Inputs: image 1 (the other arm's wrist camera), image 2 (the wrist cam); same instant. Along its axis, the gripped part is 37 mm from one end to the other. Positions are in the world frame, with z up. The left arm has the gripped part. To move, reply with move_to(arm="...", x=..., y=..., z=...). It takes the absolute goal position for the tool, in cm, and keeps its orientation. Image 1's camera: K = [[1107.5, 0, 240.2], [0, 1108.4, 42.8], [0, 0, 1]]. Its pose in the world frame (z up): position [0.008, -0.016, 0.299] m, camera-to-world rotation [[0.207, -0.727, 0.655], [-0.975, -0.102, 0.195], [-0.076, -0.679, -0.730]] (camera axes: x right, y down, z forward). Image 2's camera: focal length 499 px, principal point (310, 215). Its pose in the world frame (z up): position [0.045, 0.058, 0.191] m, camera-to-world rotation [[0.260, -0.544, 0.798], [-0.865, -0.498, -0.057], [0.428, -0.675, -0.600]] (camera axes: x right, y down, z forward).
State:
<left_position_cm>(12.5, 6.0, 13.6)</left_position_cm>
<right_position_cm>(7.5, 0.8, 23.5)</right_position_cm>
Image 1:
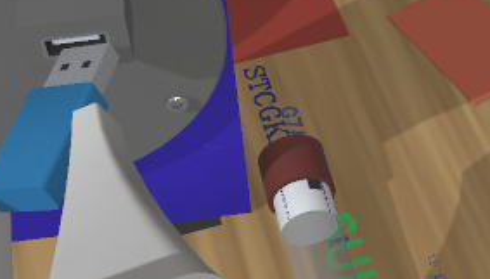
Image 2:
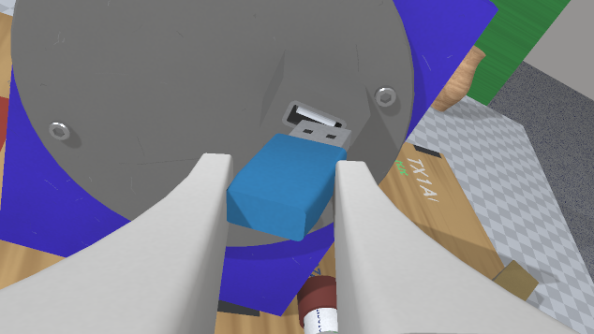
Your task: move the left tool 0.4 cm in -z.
move_to(arm="left", x=12.5, y=6.0, z=13.2)

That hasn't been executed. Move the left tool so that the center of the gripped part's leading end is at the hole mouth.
move_to(arm="left", x=12.6, y=6.4, z=13.6)
